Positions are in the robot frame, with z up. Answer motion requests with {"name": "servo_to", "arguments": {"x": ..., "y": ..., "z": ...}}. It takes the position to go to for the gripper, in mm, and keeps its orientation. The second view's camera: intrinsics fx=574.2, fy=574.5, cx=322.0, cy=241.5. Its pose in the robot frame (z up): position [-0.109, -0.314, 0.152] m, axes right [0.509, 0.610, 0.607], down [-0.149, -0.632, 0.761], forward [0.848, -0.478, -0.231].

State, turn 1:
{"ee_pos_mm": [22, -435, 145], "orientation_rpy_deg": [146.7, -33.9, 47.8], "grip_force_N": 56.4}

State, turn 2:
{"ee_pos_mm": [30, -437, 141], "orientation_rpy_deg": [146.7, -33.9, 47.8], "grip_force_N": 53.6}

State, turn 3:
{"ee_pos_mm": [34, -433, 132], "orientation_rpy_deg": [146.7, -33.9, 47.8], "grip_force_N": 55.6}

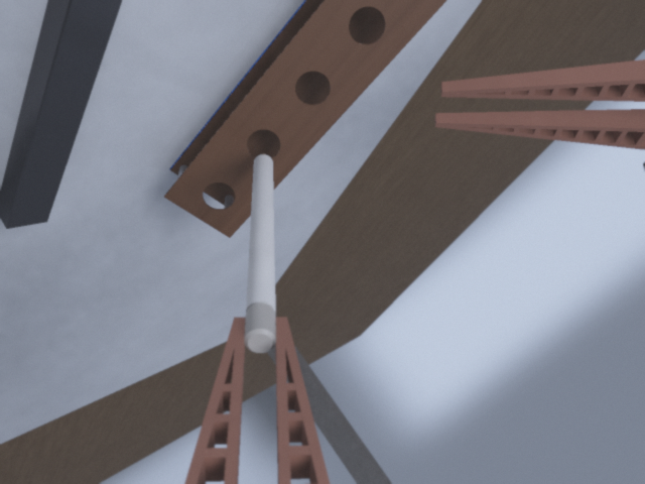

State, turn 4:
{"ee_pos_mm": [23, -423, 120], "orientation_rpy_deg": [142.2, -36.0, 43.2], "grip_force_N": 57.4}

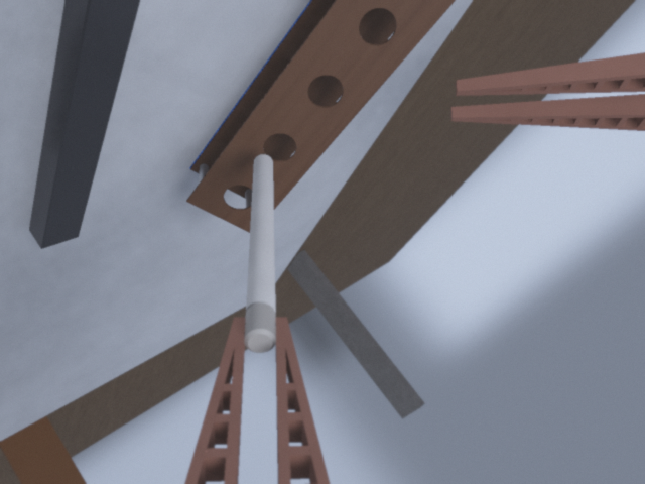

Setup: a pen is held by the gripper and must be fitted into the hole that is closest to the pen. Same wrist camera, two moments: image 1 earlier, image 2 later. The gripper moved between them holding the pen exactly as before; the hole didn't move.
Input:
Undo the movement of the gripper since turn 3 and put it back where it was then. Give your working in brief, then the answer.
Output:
Now at [23, -423, 120]
Move by [11, -10, 12]
x: 23 + 11 = 34
y: -423 - 10 = -433
z: 120 + 12 = 132
Answer: {"name": "servo_to", "arguments": {"x": 34, "y": -433, "z": 132}}
